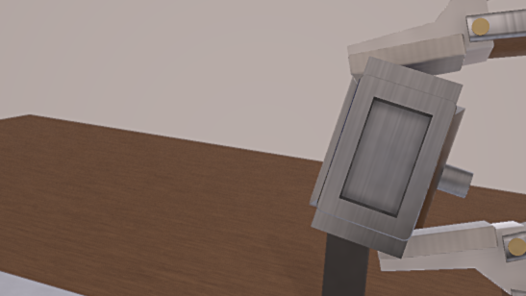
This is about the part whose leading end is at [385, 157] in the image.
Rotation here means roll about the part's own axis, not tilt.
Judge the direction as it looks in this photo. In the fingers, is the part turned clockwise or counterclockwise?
Clockwise

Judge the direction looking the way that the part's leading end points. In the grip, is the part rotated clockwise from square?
No

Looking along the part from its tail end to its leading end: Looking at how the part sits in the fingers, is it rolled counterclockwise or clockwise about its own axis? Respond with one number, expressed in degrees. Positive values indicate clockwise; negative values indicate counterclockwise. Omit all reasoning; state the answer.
-28

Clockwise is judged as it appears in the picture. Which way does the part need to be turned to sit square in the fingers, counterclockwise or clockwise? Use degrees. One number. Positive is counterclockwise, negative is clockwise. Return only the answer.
+28
